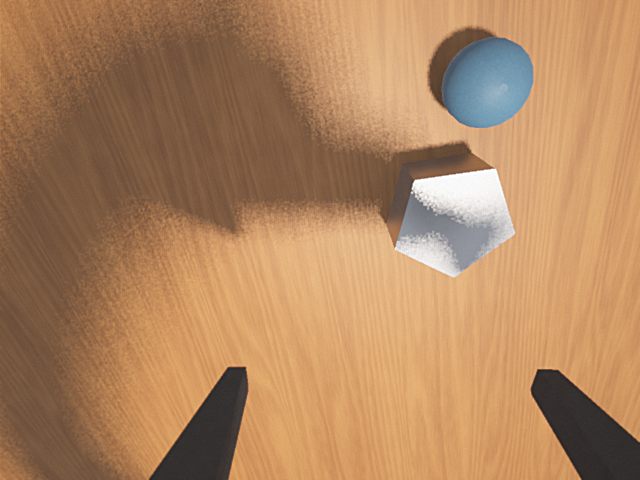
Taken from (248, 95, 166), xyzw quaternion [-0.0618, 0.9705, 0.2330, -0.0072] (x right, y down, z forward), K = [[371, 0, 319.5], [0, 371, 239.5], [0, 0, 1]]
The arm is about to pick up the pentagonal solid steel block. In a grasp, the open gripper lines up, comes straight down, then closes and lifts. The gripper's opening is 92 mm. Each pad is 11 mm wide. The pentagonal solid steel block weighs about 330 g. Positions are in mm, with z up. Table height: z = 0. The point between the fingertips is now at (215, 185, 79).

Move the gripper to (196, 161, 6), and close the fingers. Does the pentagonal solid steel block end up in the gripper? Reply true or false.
true

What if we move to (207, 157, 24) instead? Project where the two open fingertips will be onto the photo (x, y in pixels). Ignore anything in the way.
(293, 228) and (512, 229)

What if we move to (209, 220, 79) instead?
(260, 446) and (513, 449)

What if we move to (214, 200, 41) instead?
(266, 331) and (479, 333)

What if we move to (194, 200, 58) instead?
(309, 367) and (544, 369)
